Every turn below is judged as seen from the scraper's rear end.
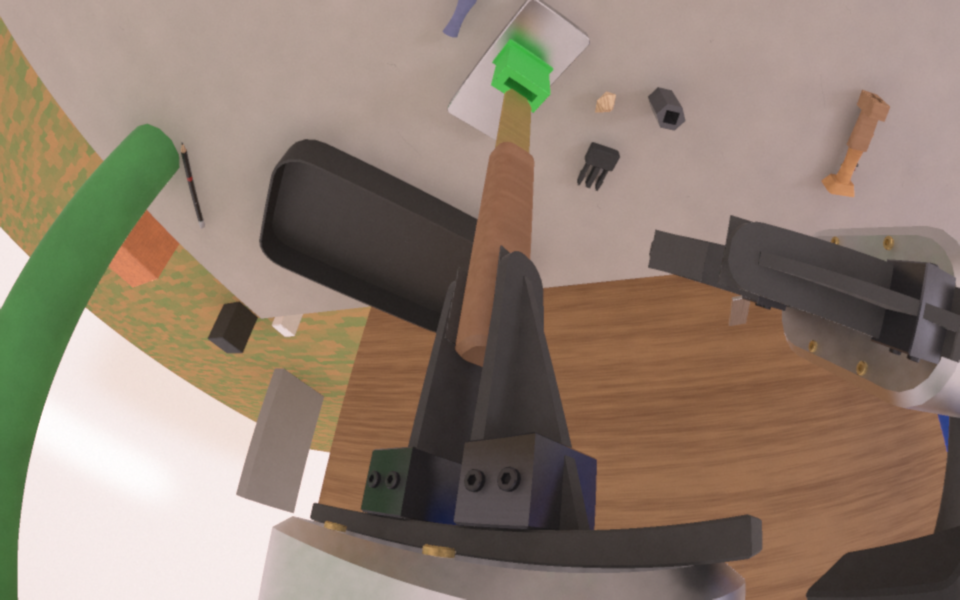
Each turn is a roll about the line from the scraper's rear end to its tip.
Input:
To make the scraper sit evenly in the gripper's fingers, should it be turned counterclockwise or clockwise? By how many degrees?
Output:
Clockwise, 15°
